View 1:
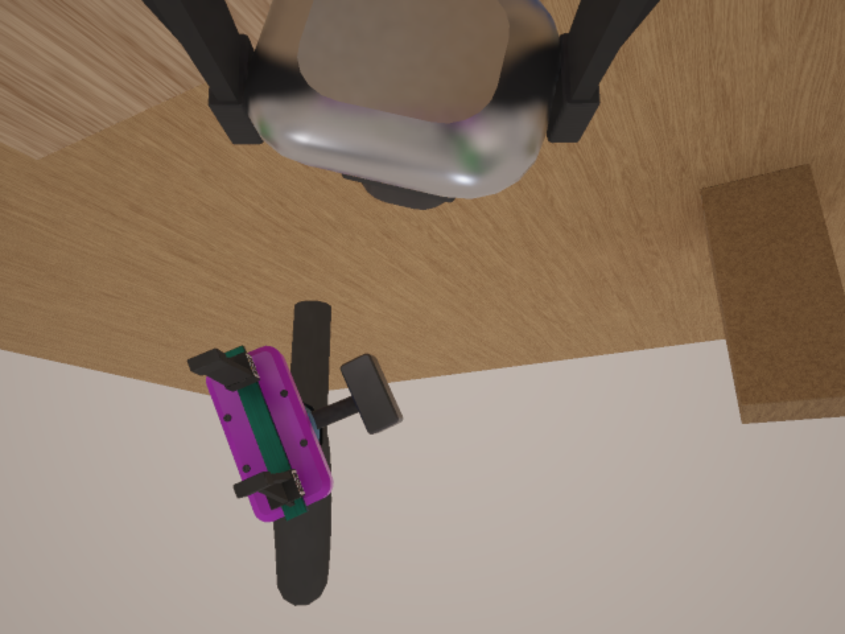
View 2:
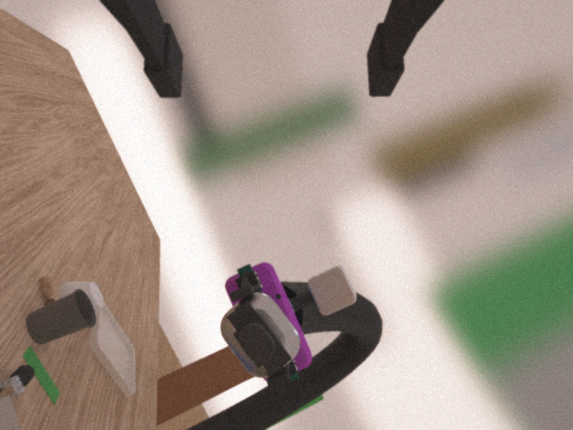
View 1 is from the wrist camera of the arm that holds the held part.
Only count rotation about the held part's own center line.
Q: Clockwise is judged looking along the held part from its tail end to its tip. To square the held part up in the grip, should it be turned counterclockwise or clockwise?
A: Counterclockwise
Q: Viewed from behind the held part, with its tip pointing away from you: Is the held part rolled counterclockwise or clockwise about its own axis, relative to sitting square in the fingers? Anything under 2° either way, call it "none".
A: Clockwise
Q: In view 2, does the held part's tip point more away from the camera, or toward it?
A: Toward
